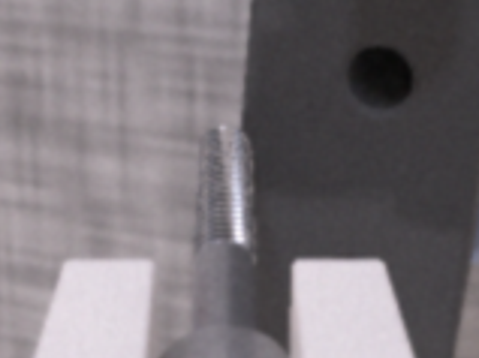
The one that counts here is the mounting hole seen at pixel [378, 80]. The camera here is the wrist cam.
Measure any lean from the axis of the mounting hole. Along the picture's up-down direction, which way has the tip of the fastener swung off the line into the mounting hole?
Upward
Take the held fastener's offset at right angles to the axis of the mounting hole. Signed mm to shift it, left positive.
-16.6 mm
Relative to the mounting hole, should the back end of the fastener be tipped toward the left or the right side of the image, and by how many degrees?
Toward the left side, 17.9 degrees
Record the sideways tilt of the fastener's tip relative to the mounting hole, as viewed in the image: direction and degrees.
Left, 17.9°
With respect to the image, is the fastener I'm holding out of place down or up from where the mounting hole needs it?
down
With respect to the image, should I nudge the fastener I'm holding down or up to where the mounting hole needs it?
up
